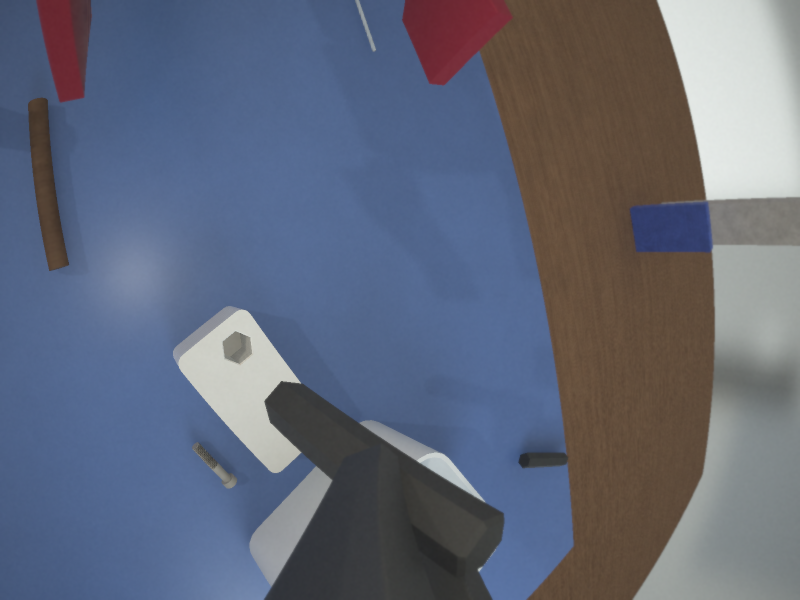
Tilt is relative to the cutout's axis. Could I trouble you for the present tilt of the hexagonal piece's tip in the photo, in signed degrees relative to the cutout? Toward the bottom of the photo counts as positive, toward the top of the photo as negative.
-9.7°
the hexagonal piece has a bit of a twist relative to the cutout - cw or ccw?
ccw
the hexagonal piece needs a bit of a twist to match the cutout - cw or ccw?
cw
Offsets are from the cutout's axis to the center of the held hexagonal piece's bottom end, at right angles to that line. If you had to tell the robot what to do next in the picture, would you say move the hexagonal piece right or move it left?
I'd say move it right.
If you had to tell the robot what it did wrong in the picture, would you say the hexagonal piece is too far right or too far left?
I'd say it's too far left.
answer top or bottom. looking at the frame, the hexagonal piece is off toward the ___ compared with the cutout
bottom
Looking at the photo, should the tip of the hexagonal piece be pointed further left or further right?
It should be pointed further right.
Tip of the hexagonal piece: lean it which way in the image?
Right
